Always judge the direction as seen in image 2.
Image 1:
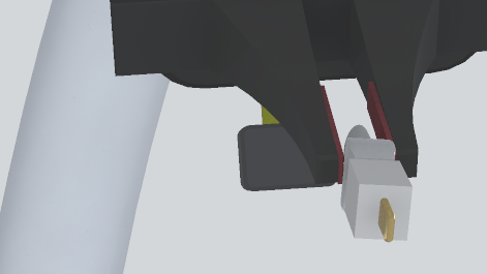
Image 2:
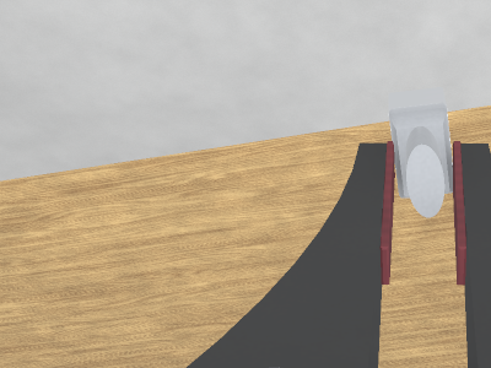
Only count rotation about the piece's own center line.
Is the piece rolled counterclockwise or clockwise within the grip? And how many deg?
Counterclockwise, 6°
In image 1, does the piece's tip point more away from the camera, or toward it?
Toward
